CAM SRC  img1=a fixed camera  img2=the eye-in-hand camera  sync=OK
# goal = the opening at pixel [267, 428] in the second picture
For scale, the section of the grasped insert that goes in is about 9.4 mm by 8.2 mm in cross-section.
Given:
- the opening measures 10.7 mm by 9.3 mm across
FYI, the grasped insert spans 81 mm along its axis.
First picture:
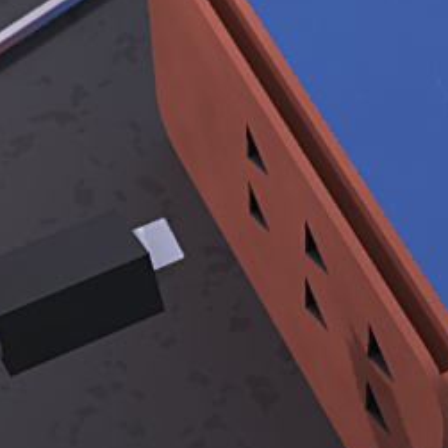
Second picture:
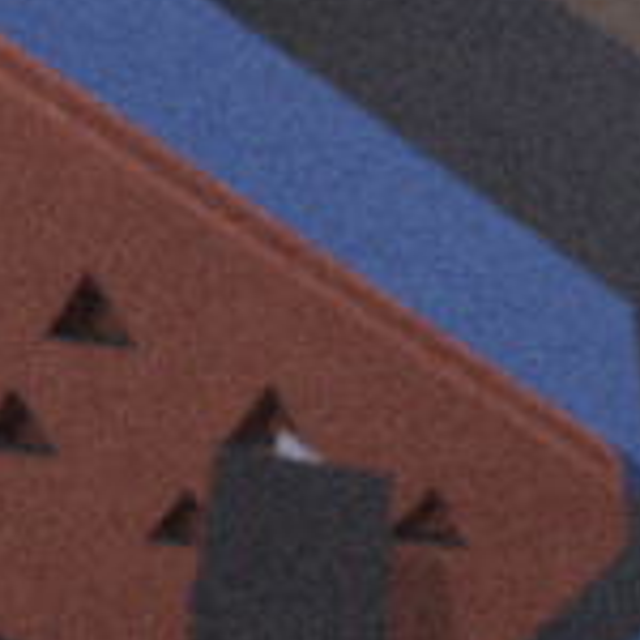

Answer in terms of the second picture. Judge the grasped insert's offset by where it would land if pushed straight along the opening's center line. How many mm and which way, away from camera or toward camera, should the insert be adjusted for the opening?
15 mm away from the camera.
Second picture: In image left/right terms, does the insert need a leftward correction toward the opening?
Yes
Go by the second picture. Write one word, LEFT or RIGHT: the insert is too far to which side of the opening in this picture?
RIGHT
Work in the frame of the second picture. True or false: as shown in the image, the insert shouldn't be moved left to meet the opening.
False
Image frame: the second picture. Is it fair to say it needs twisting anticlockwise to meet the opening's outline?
No
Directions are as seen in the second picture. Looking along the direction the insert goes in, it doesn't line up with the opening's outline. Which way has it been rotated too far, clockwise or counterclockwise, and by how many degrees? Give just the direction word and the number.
counterclockwise 25
